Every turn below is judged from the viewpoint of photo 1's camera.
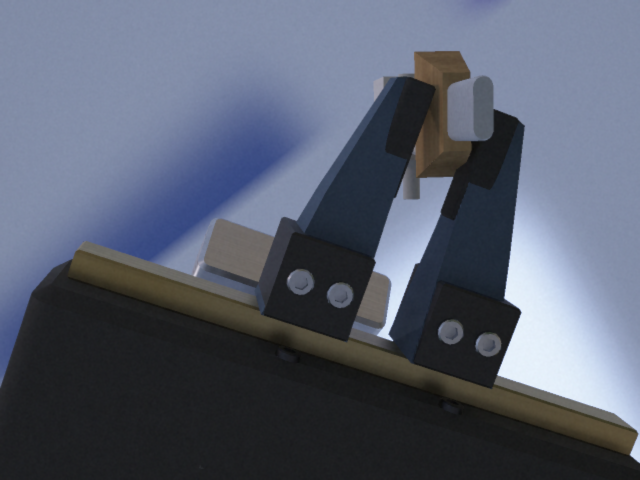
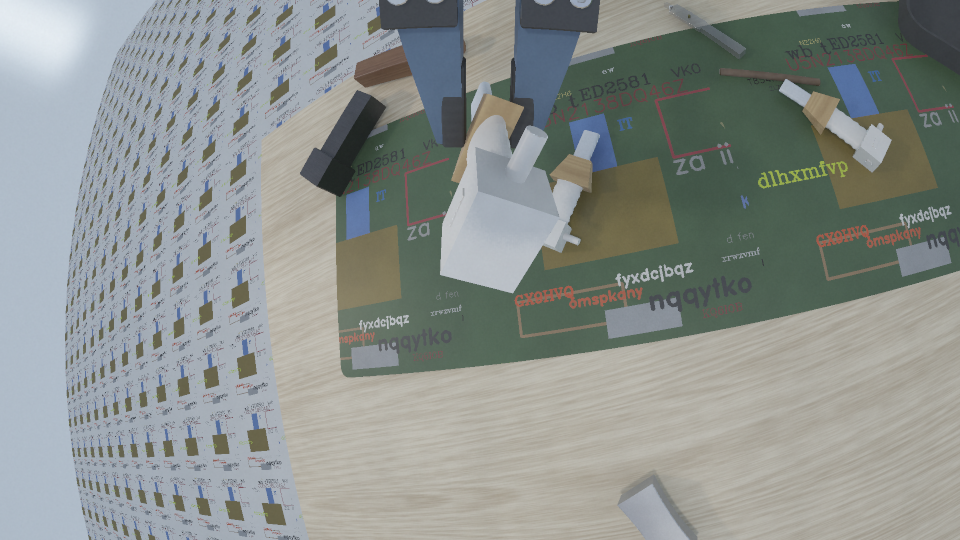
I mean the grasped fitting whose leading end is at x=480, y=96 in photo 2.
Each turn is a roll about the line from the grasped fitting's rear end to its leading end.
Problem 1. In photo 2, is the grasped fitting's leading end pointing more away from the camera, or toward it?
Away
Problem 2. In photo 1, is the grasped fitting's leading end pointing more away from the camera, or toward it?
Toward
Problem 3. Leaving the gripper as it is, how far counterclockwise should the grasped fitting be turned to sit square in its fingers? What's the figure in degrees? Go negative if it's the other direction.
-21.2
